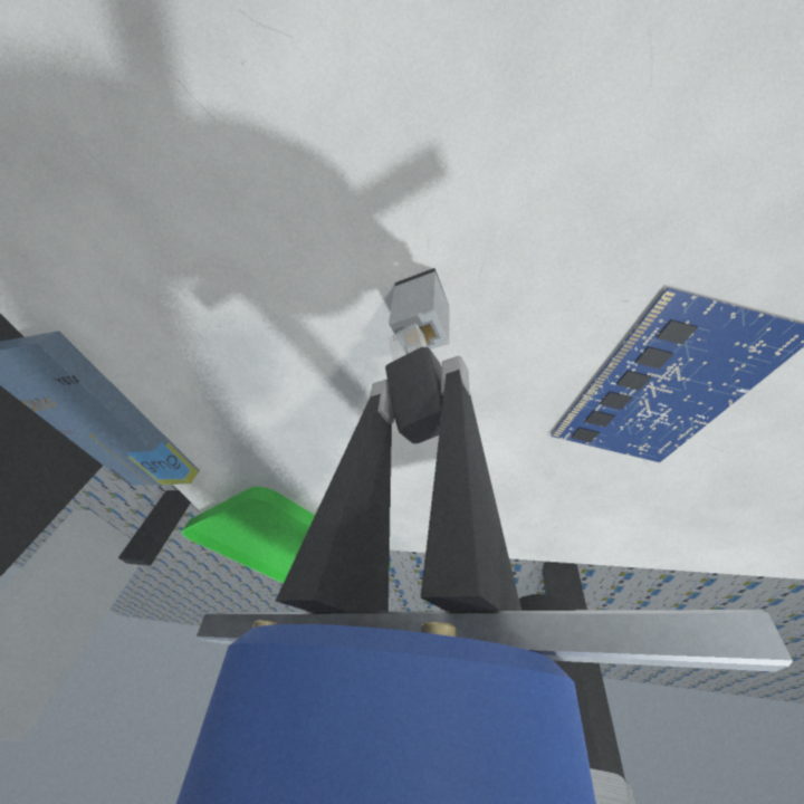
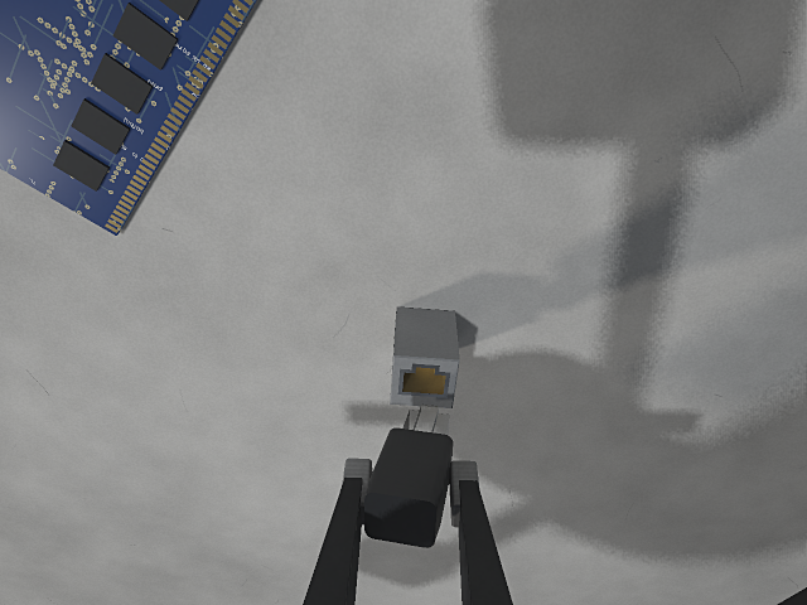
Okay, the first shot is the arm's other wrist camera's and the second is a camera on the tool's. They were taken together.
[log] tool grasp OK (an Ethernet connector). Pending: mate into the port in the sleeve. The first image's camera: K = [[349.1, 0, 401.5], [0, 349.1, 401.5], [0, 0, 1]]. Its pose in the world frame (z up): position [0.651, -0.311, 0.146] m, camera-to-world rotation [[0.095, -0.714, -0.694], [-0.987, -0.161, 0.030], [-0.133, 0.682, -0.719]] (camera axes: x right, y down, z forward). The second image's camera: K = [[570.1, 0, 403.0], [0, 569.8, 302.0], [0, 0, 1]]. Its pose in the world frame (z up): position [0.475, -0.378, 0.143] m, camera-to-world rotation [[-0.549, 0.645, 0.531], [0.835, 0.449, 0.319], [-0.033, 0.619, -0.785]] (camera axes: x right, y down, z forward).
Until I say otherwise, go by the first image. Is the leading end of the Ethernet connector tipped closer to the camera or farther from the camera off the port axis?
closer
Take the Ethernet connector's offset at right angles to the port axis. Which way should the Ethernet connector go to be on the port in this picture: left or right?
right
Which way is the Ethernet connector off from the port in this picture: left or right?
left
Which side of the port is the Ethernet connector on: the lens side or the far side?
the lens side
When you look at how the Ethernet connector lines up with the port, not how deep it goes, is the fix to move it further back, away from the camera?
Yes
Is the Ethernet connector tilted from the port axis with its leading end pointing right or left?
left
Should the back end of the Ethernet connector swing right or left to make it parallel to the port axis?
left
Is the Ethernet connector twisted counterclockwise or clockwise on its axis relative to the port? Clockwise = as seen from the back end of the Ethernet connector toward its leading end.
counterclockwise
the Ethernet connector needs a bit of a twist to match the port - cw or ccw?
cw
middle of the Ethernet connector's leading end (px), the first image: (405, 335)
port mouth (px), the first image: (419, 334)
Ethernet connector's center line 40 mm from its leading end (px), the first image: (427, 425)
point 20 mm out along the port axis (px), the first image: (416, 369)
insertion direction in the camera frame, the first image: [0.08, -0.76, 0.64]
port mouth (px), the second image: (423, 383)
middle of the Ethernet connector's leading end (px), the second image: (429, 421)
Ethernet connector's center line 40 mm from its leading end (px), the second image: (400, 517)
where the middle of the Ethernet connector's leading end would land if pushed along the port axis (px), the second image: (429, 403)
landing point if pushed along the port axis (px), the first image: (407, 322)
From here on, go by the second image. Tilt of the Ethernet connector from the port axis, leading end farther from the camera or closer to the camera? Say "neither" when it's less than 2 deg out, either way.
farther
